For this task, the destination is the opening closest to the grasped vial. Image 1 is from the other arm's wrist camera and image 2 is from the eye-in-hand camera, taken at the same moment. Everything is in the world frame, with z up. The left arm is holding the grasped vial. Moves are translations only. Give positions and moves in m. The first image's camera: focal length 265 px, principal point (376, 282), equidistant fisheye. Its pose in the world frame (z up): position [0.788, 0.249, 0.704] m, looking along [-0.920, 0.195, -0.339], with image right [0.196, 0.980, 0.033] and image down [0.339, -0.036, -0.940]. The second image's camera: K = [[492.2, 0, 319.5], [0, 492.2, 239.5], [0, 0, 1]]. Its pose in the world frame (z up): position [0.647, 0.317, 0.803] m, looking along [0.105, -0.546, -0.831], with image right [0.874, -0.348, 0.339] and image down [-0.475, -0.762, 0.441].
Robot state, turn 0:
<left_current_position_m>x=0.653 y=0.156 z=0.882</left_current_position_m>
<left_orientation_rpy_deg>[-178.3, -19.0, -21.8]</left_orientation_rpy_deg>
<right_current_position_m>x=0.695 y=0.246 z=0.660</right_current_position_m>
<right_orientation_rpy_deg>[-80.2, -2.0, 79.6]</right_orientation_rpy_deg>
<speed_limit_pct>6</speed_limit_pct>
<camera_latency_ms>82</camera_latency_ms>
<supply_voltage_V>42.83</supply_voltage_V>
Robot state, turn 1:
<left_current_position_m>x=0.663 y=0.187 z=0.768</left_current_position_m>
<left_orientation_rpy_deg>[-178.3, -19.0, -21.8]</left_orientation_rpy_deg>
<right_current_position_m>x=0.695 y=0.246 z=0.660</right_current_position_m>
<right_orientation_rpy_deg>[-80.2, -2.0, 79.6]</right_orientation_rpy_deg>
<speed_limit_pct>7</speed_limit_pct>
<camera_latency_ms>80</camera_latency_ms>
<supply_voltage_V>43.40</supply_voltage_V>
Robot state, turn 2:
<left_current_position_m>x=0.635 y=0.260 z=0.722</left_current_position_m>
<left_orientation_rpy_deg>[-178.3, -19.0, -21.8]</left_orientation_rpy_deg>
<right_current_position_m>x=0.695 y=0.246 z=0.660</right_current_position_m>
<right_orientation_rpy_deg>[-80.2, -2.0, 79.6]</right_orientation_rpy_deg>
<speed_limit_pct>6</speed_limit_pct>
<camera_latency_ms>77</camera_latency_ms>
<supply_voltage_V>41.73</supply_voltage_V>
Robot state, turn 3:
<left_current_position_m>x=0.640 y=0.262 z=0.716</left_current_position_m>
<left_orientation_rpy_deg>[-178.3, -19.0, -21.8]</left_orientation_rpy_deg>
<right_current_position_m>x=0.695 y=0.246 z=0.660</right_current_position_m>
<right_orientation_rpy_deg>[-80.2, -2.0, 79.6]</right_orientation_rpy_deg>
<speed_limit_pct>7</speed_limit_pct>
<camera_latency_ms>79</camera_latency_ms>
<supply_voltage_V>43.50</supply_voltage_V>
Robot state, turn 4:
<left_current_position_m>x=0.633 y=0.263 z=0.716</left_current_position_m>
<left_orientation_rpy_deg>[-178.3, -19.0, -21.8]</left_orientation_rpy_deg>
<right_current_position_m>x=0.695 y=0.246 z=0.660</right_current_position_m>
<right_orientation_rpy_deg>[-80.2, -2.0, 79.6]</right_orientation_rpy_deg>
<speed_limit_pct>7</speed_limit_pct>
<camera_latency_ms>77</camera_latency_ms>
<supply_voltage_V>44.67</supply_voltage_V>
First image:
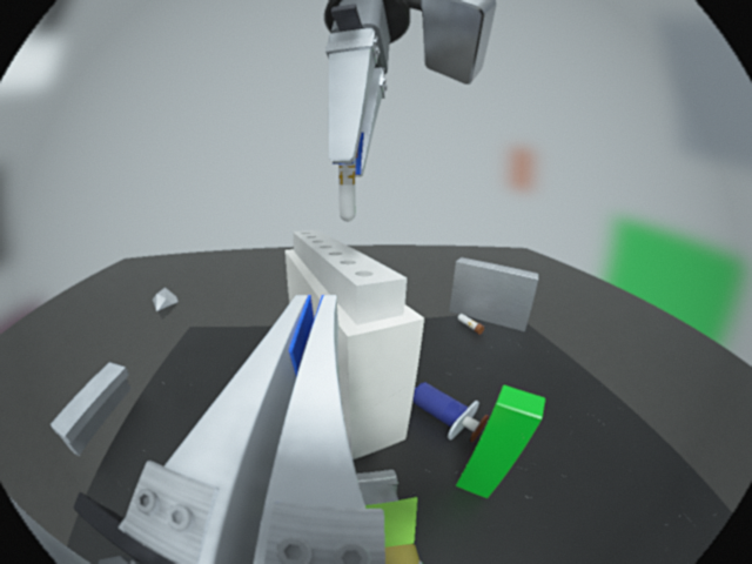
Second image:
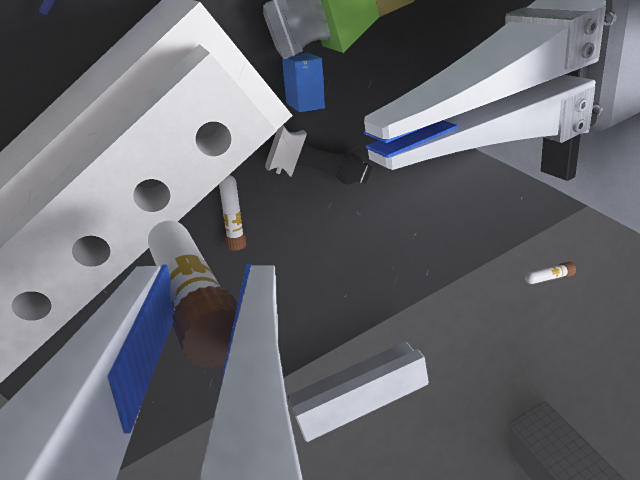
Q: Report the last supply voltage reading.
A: 44.67 V
